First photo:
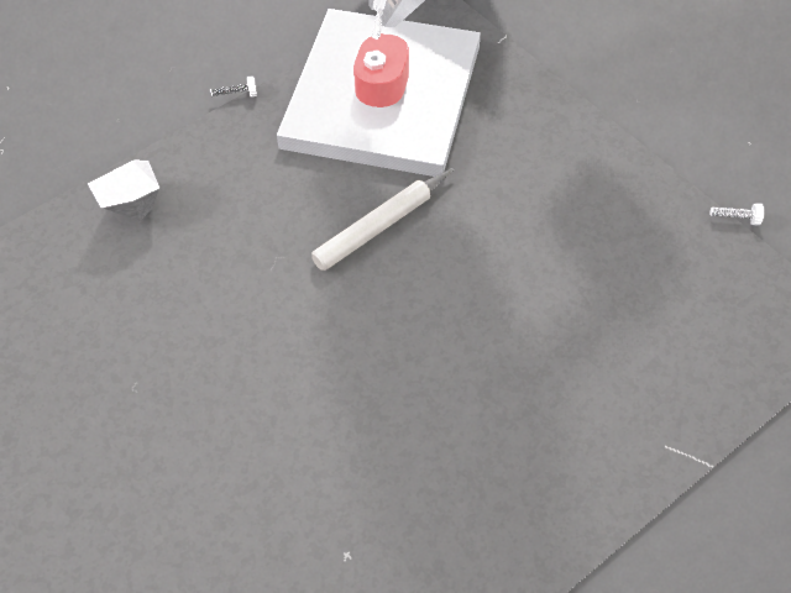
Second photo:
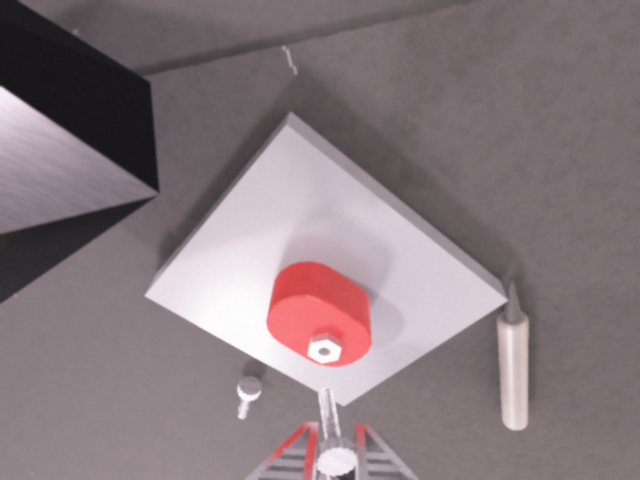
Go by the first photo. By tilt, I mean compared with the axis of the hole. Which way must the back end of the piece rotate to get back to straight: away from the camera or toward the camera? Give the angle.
Away from the camera, 5°

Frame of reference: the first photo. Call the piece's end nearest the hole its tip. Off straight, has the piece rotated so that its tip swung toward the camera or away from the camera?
Away from the camera

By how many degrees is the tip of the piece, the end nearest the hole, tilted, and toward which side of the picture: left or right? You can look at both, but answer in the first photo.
12° to the left

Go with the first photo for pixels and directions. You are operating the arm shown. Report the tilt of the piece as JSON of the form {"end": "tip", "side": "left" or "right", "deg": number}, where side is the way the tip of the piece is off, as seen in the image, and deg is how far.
{"end": "tip", "side": "left", "deg": 12}

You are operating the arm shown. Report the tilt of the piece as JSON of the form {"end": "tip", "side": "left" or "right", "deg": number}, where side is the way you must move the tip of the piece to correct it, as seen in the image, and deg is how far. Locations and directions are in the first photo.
{"end": "tip", "side": "right", "deg": 12}

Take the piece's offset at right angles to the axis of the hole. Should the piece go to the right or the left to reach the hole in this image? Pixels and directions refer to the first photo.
The left

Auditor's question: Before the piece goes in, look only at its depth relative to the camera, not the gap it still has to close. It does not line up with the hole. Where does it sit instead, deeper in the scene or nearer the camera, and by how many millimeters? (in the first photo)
Nearer the camera, 0.7 mm

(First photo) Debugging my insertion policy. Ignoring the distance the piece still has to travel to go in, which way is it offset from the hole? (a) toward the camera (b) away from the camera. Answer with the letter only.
a

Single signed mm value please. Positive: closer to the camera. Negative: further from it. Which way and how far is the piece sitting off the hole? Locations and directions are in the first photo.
0.7
